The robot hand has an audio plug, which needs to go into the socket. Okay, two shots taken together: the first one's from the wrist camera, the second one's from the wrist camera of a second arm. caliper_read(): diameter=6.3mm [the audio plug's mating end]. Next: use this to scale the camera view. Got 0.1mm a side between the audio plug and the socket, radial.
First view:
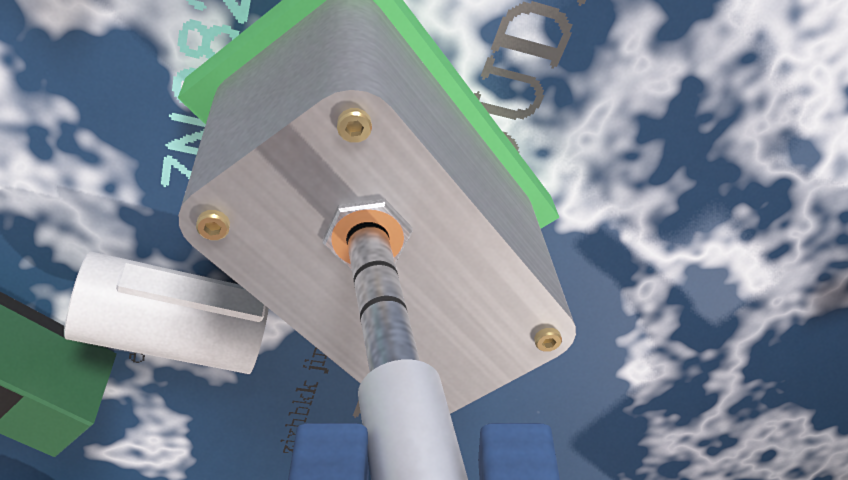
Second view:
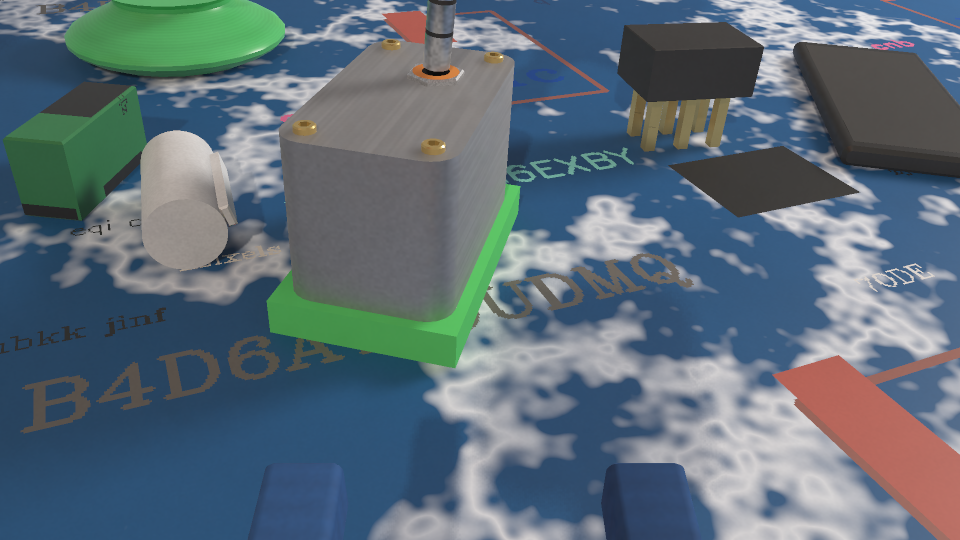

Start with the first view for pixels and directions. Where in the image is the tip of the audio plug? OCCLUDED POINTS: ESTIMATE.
(367, 240)
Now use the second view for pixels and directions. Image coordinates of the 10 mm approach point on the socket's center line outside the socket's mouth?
(436, 28)
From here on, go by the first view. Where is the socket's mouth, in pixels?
(367, 239)
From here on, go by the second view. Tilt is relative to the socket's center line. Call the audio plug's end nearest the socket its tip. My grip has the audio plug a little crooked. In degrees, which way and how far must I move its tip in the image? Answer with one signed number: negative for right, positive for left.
-4°
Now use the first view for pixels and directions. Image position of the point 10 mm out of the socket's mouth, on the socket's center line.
(369, 281)
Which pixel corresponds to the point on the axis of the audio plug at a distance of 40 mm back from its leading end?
(414, 457)
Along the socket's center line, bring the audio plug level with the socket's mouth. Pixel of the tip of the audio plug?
(367, 239)
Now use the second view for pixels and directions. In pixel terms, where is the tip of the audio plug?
(435, 69)
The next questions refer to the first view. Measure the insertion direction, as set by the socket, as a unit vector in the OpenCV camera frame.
[-0.09, -0.61, 0.79]
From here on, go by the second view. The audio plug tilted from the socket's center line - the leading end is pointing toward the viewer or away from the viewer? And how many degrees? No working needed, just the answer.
Away, 4°
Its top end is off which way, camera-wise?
Toward the camera.
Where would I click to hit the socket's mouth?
(435, 71)
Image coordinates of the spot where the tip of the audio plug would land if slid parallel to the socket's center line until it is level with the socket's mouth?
(435, 71)
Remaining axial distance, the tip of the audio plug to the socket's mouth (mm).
0.4 mm
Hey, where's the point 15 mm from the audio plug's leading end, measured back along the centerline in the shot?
(441, 6)
